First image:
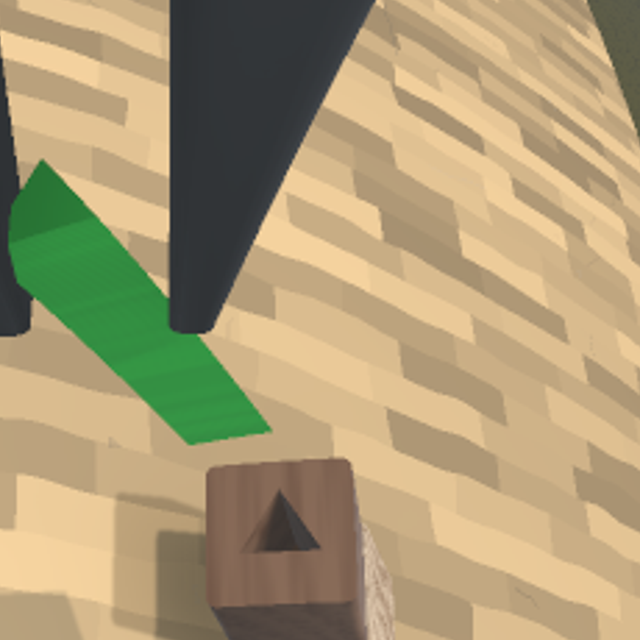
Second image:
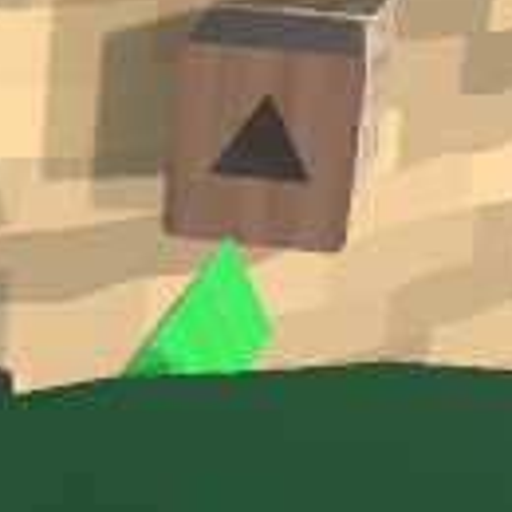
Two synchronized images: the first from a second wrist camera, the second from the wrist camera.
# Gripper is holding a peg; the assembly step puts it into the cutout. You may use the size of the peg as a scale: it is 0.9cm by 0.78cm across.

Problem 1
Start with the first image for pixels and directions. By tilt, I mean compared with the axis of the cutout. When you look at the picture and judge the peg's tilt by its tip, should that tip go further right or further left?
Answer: The tip should go further left.
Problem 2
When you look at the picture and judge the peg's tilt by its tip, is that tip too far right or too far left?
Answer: The tip is too far right.
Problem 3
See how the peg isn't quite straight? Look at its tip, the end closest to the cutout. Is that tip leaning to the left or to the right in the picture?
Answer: Right
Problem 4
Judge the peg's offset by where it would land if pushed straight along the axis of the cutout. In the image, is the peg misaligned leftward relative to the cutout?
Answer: Yes
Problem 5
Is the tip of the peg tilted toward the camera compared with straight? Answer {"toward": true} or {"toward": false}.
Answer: {"toward": false}
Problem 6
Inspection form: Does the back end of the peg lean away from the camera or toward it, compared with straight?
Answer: The back end leans 2° toward the camera.
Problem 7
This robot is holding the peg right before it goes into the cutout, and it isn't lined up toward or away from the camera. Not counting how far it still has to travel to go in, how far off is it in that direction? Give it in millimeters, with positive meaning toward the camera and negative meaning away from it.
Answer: +2.8 mm
